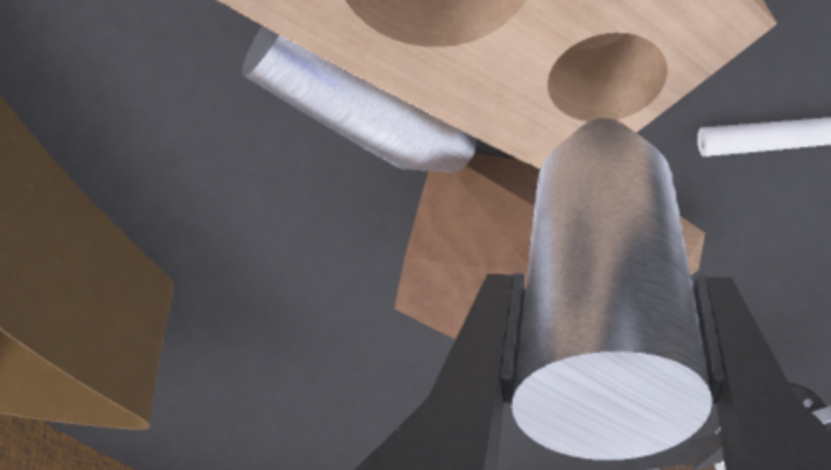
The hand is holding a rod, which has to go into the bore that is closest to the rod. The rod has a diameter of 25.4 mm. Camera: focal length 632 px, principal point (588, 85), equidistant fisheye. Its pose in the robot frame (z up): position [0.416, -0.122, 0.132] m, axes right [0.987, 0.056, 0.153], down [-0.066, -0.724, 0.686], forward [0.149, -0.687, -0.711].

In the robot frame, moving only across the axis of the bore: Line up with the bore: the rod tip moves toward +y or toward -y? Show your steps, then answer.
Move to the right ≈ 4.2 mm, along [0.97, 0.24, 0.00]
Move further from the camera ≈ -2.2 mm, along [0.24, -0.97, 0.00]
y: 4.2 × 0.24 + -2.2 × -0.97 = 3.1 mm
=> +y
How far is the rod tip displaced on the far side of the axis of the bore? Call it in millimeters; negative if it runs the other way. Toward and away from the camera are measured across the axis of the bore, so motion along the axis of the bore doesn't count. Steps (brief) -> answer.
Tip at (603, 145), bore at (608, 80)
Gap along the axis ≈ 16.1 mm
Pushed straight in, it lands at (591, 91)
Its miss has a component of 7.0 px further from the camera
Scale that way ≈ 3.15 px/mm
Offset = 7.0 / 3.15 = 2.2 mm
=> +2.2
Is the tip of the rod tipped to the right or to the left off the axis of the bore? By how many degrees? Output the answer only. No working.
Right, 5°
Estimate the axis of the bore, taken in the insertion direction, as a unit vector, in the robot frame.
[0.00, 0.00, -1.00]
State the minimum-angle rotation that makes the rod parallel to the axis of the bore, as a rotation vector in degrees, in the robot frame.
[17, 10, 0]
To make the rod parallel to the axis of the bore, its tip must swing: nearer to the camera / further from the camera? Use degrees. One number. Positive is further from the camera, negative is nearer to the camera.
-19
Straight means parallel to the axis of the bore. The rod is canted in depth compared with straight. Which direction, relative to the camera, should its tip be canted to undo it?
Toward the camera
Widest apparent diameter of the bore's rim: 122 px
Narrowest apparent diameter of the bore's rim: 87 px
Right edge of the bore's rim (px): (667, 66)
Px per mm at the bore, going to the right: 4.5
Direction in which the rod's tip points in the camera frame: [0.00, -0.45, 0.89]
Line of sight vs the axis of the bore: 45°
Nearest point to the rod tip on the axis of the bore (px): (621, 133)
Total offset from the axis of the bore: 4.8 mm
